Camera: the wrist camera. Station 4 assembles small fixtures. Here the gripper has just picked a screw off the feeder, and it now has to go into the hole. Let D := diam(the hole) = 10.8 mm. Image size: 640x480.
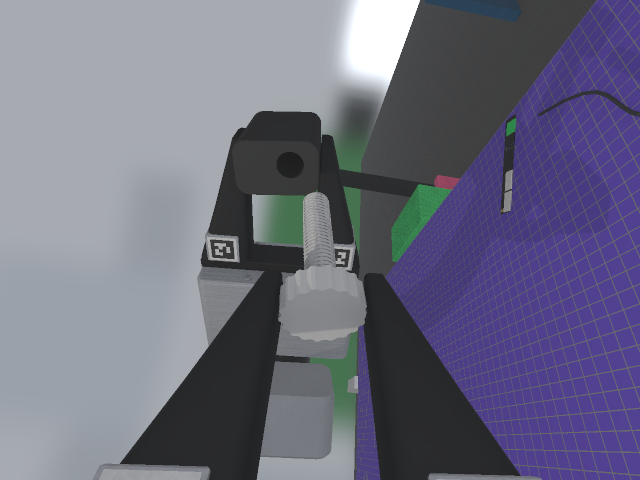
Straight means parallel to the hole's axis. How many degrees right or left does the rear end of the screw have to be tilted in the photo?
5° left.

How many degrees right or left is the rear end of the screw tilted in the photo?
5° right.

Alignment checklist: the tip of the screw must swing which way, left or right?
right

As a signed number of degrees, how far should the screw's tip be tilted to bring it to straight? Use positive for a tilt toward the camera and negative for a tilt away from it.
-8°

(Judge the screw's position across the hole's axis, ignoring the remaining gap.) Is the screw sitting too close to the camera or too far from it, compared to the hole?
Too far

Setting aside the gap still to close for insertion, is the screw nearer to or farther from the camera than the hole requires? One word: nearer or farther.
farther

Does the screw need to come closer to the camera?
Yes.

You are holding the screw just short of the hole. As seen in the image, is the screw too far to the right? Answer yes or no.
Yes

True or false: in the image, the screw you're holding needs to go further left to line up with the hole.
True
